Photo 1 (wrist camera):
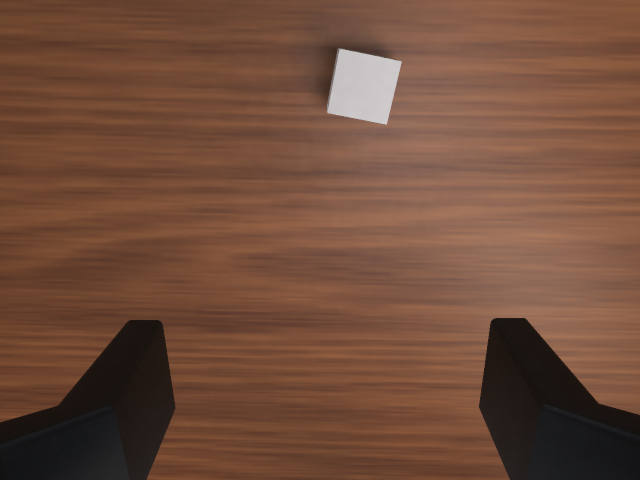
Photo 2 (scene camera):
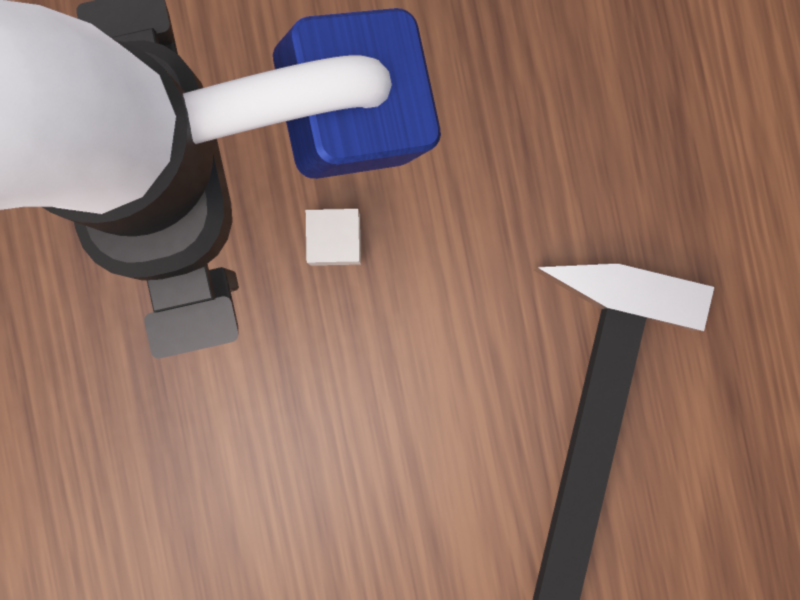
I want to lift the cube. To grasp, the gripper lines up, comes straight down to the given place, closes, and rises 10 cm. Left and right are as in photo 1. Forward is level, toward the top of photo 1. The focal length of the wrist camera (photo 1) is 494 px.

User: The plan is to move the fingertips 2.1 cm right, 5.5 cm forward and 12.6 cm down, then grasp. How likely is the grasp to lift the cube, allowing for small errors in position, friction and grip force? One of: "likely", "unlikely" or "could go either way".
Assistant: could go either way
